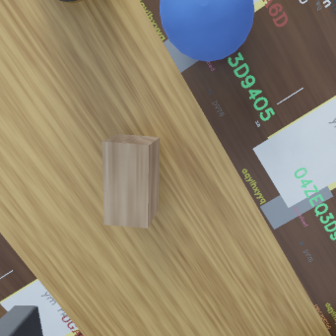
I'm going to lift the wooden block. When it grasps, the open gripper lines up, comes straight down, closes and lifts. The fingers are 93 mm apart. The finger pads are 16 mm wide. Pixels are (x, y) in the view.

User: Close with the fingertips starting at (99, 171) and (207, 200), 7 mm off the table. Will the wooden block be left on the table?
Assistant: No.
